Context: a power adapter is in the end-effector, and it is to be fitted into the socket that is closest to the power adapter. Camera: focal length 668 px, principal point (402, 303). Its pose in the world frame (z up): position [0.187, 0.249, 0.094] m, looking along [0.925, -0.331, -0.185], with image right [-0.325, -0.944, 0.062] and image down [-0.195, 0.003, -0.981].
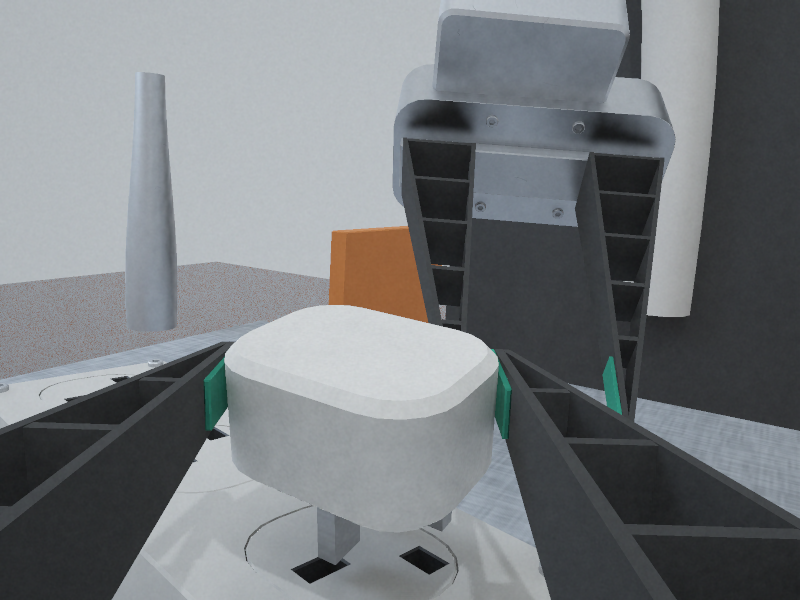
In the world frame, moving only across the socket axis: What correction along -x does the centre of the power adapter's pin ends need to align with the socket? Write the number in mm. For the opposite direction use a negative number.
+1.0
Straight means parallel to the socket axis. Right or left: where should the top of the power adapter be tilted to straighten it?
right
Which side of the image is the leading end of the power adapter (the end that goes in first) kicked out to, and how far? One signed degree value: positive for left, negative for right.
-2.6°
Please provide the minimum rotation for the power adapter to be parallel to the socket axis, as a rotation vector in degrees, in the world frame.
[5, 8, 0]
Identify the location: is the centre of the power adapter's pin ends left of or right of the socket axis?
right
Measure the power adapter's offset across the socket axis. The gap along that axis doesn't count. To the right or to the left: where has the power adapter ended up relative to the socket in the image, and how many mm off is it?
To the right, 1.9 mm
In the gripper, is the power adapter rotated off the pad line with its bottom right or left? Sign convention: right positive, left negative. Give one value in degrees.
+0.4
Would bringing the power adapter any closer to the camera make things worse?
No
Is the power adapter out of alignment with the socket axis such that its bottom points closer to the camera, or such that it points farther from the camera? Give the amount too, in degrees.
farther, 8.9°
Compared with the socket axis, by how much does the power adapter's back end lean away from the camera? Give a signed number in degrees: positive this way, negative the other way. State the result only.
-8.9
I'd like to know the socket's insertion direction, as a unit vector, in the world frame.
[0.00, 0.00, -1.00]
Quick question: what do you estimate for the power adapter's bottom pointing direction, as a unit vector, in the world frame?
[0.13, -0.09, -0.99]
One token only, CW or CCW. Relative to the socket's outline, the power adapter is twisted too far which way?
CCW
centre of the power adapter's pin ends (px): (361, 529)
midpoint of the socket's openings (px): (351, 552)
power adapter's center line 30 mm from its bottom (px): (361, 394)
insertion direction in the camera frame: [-0.06, 0.98, 0.18]
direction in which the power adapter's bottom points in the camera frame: [-0.02, 0.94, 0.34]
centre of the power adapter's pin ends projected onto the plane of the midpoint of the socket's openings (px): (360, 548)
